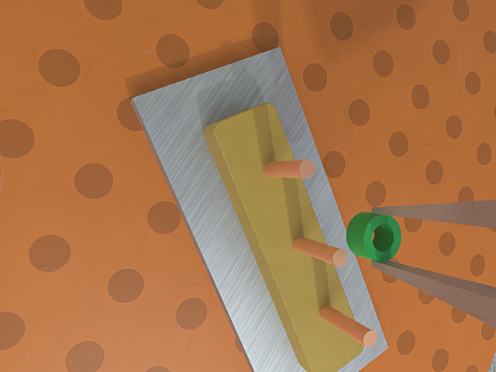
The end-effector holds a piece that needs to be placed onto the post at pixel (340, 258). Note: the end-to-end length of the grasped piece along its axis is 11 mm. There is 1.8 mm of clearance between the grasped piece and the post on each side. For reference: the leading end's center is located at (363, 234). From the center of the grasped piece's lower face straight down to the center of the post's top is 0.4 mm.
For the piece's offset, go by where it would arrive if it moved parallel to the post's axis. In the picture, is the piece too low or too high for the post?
It's too high in the picture.
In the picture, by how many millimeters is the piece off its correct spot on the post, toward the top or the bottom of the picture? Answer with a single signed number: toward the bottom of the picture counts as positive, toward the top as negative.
-12.1 mm
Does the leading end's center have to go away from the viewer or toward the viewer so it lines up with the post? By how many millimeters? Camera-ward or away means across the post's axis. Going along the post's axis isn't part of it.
Toward, 8.4 mm
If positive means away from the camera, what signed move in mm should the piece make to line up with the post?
-8.4 mm
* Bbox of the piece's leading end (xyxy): [345, 211, 381, 256]
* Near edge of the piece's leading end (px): (346, 228)
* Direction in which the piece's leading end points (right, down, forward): [-0.38, 0.00, 0.92]
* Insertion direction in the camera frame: [-0.38, -0.03, 0.92]
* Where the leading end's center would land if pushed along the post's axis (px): (363, 234)
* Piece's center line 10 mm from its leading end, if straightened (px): (381, 238)
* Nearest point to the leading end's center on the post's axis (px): (340, 258)
